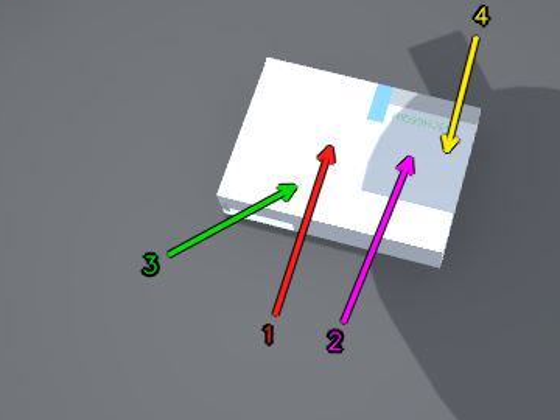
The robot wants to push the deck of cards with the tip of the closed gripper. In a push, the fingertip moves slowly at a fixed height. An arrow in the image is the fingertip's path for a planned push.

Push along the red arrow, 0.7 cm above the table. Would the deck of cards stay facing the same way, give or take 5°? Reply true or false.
false
